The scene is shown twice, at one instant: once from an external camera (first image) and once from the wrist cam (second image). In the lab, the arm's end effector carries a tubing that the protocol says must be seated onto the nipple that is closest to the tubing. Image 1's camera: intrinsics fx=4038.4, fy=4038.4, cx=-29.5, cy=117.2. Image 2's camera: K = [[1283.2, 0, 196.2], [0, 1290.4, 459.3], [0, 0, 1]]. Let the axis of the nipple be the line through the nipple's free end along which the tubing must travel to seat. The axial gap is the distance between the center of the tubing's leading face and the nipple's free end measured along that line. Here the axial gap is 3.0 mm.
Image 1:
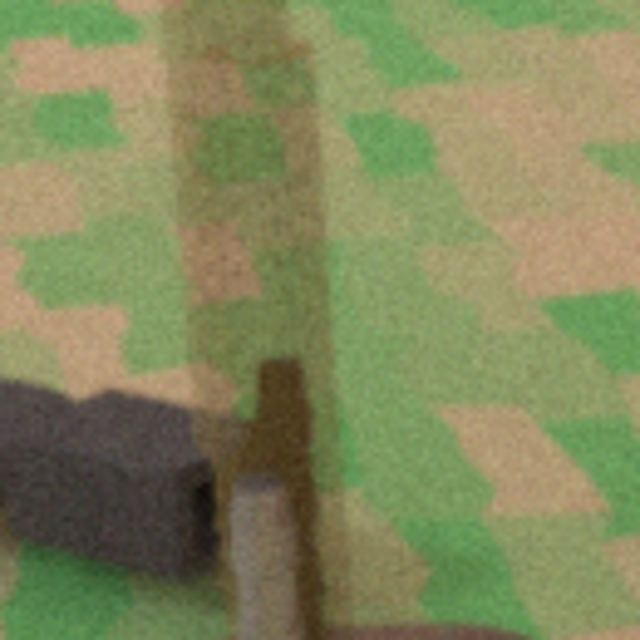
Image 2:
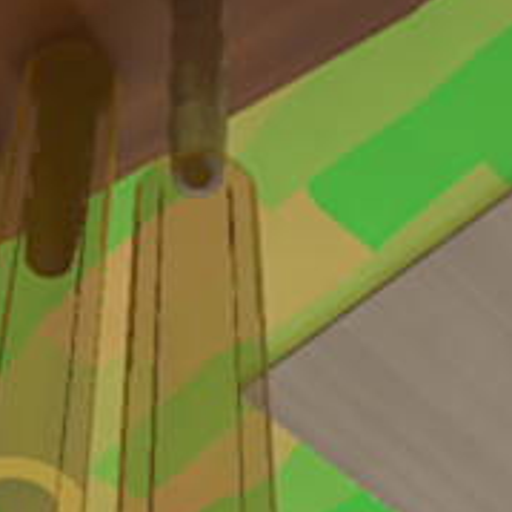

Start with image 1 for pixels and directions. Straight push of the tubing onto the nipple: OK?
Yes. It's lined up and straight, so slide it straight on.
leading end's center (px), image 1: (257, 445)
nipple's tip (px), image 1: (258, 484)
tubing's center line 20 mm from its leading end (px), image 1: (237, 181)
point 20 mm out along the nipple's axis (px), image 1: (238, 222)
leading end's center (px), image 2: (196, 199)
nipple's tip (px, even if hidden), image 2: (197, 176)
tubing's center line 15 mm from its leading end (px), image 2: (196, 335)
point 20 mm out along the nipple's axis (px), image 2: (197, 357)
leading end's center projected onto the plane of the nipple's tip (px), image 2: (196, 175)
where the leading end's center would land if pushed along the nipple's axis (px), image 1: (260, 484)

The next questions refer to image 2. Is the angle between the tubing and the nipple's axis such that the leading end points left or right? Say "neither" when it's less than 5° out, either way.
neither

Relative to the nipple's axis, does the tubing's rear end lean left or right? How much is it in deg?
0°
